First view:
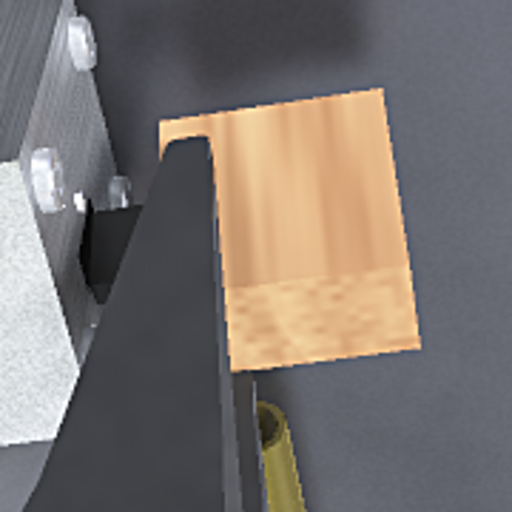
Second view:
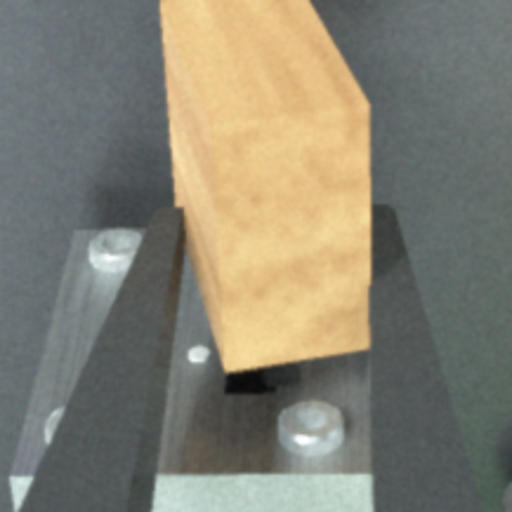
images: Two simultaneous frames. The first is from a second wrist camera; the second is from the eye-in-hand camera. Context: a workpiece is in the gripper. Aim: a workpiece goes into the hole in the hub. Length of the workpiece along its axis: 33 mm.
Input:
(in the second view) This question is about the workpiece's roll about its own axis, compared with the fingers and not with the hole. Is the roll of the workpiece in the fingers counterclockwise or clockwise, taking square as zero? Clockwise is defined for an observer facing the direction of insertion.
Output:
Counterclockwise
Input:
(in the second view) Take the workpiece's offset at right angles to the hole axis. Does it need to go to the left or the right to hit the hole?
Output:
left
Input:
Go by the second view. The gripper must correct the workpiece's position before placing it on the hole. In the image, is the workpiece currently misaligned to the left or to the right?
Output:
To the right
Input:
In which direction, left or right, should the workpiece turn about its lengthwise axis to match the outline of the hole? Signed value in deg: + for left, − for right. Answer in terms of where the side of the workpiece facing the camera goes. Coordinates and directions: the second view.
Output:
14
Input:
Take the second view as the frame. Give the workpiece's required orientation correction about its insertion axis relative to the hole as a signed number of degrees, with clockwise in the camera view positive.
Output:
14°
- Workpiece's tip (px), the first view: (94, 257)
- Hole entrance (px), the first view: (89, 243)
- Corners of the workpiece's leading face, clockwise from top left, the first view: (92, 213), (99, 233), (96, 303), (89, 283)
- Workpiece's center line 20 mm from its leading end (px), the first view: (277, 231)
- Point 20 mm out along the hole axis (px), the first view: (273, 217)
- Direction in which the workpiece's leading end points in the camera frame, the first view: [-0.99, 0.14, 0.10]
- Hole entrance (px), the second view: (252, 355)
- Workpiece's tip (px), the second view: (271, 354)
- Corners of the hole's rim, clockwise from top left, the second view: (231, 319), (279, 319), (275, 393), (223, 394)
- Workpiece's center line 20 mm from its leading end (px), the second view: (263, 178)
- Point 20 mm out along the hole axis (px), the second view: (243, 179)
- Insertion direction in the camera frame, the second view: [0.02, 0.86, 0.51]
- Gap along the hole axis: 0.1 mm
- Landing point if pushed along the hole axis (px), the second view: (272, 355)
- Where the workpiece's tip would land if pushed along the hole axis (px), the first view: (93, 258)
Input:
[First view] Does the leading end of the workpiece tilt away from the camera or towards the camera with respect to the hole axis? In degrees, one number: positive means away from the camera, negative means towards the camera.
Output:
0
